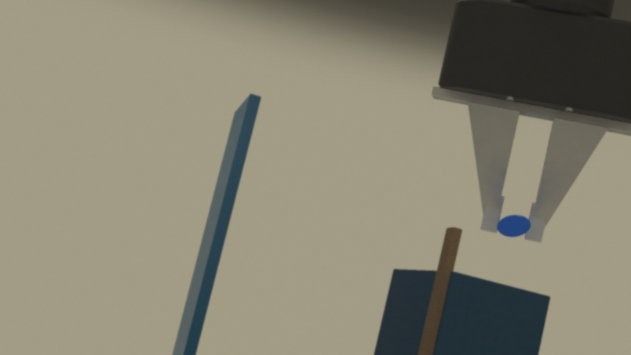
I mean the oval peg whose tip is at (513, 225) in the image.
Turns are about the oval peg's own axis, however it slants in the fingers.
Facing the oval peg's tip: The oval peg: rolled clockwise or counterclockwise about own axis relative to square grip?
Counterclockwise
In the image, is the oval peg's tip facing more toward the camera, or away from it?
Toward
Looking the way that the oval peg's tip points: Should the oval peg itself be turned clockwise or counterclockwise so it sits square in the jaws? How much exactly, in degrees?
Counterclockwise, 19°
